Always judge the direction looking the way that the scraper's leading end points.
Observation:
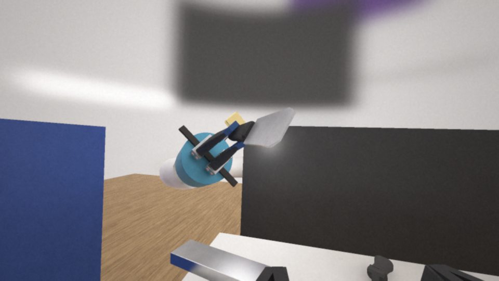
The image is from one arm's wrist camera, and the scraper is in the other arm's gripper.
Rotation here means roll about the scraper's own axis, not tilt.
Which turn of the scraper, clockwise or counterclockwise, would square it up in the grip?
counterclockwise

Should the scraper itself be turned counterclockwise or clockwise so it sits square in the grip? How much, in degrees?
17° counterclockwise
